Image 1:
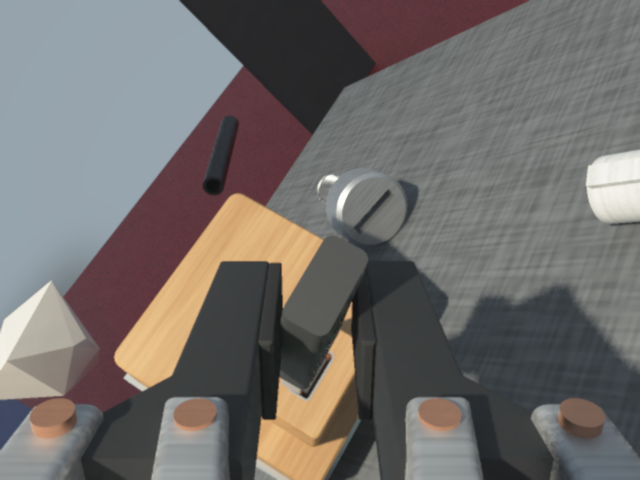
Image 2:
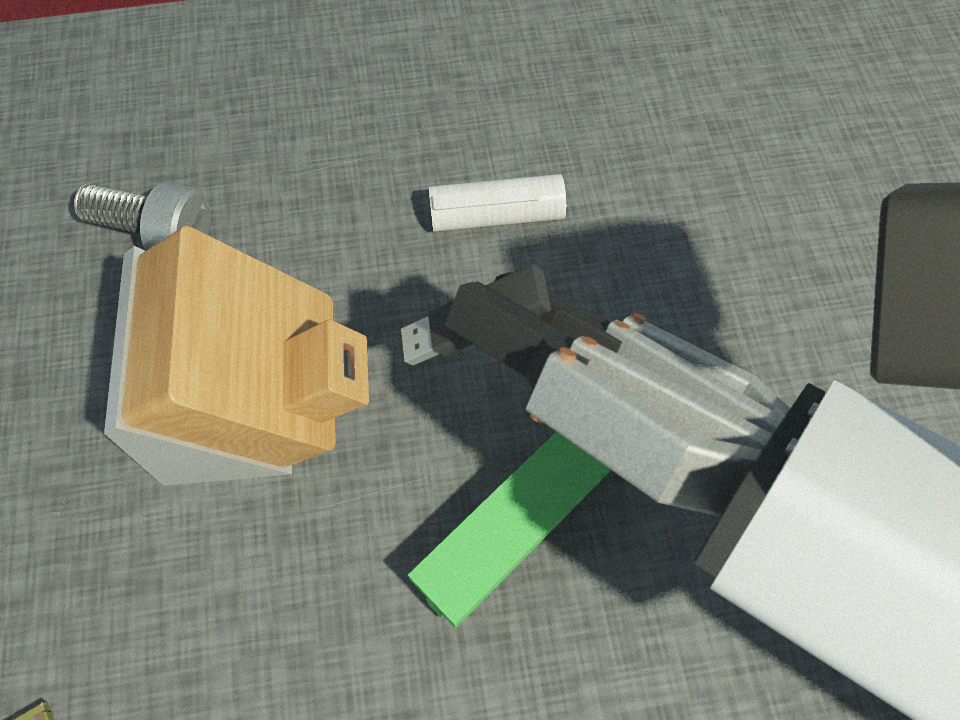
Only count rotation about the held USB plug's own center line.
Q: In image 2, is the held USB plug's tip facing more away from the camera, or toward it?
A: Away
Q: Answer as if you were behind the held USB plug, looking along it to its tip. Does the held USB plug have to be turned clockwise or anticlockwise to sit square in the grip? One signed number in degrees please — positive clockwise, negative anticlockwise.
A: -29
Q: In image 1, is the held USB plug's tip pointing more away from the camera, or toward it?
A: Away
